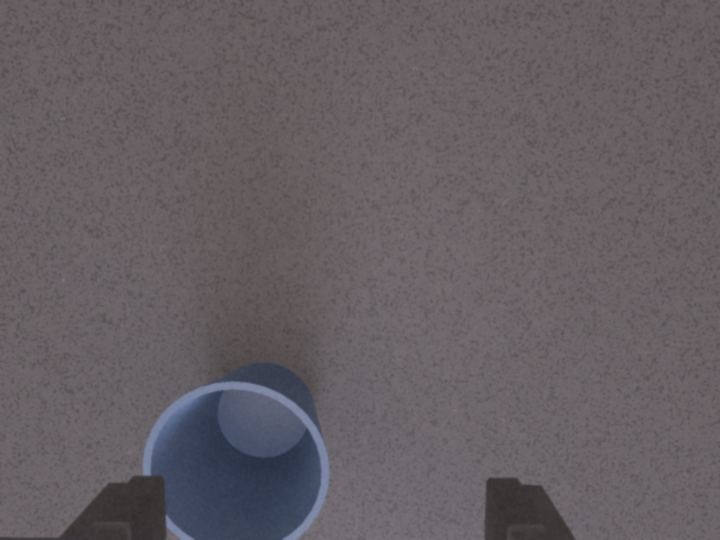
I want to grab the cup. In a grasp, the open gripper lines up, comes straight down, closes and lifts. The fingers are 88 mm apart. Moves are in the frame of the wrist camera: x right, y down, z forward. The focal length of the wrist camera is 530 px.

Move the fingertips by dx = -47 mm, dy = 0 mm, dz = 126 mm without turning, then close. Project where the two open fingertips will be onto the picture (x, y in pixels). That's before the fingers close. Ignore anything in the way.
(163, 396) and (334, 397)

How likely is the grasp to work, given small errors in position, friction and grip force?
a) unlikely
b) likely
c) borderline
b
